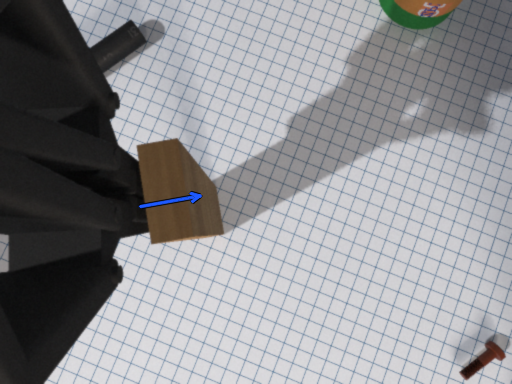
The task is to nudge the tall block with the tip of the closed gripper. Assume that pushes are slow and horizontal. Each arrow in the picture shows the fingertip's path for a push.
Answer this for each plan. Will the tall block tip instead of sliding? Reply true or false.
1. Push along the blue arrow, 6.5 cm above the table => true
